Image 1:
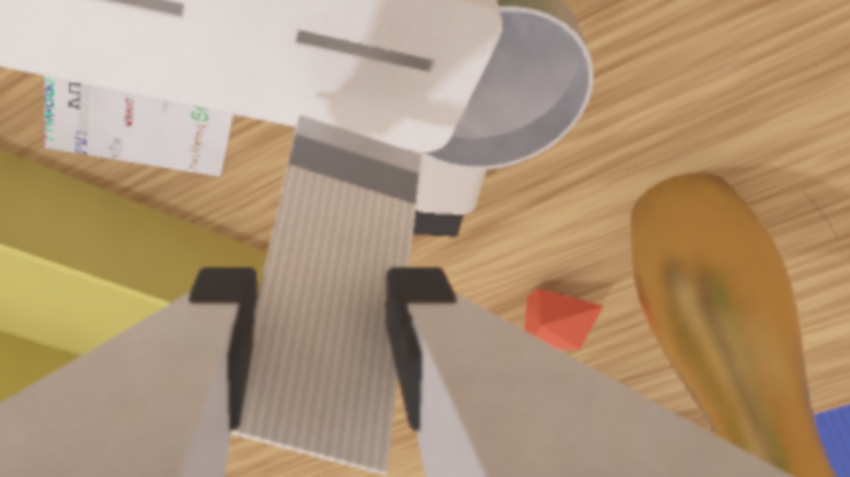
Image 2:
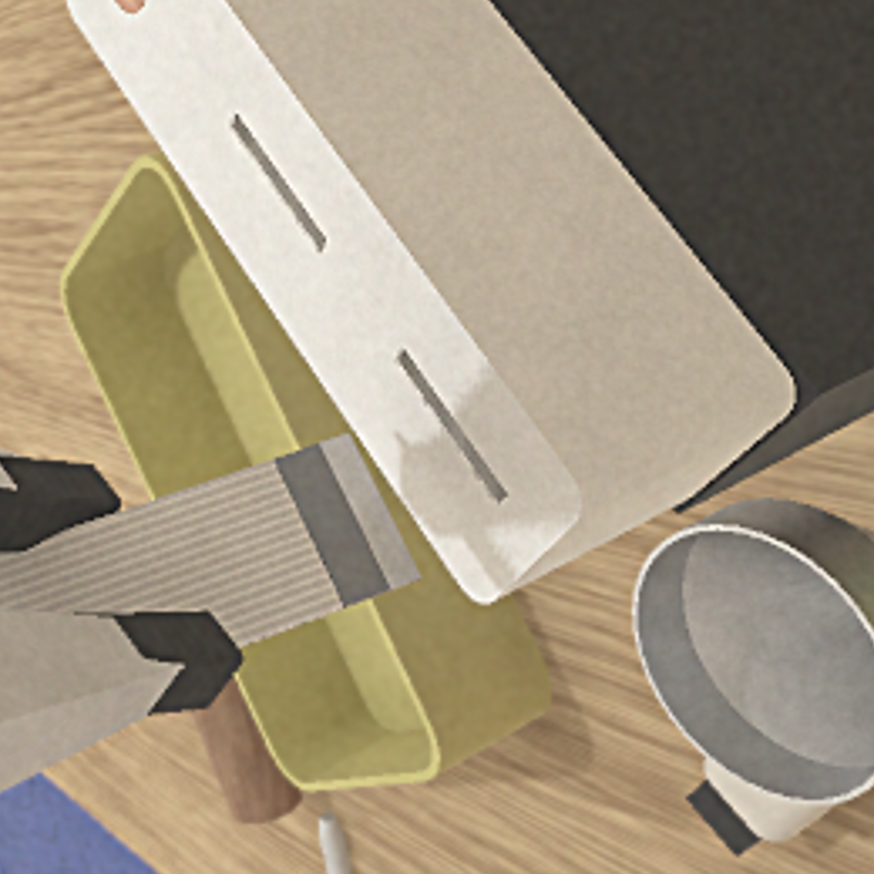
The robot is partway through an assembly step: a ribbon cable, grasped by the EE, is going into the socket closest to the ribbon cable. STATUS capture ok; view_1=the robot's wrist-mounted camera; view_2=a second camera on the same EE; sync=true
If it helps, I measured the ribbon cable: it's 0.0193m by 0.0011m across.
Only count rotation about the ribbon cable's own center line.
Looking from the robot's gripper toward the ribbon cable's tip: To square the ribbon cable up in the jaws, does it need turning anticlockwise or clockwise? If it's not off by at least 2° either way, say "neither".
Anticlockwise
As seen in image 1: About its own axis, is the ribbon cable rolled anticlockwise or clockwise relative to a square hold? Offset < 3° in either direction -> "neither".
Clockwise
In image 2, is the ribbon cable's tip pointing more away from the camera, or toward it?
Away
